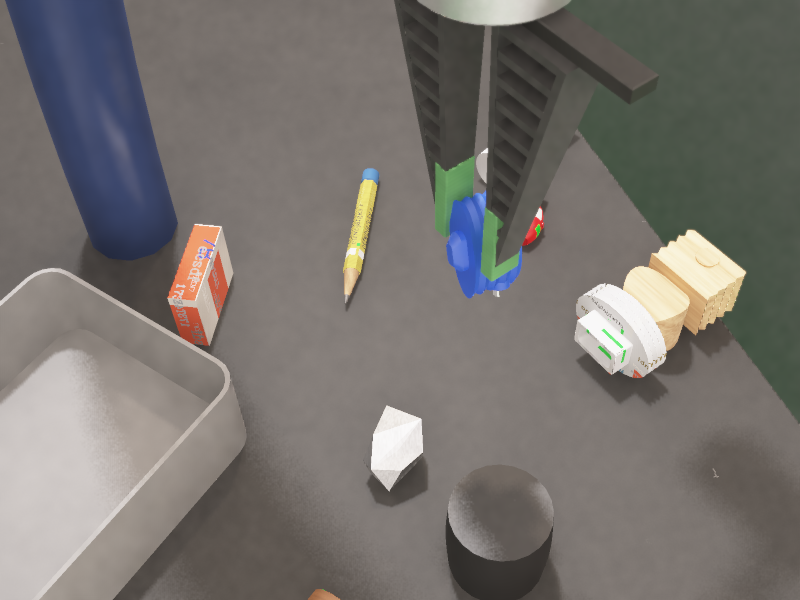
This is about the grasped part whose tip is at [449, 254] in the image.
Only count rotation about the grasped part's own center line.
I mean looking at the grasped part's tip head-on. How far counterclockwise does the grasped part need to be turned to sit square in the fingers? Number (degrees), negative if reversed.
-26
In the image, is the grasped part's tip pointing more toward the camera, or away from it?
Toward
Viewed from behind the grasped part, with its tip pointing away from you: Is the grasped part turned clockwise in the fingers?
Yes
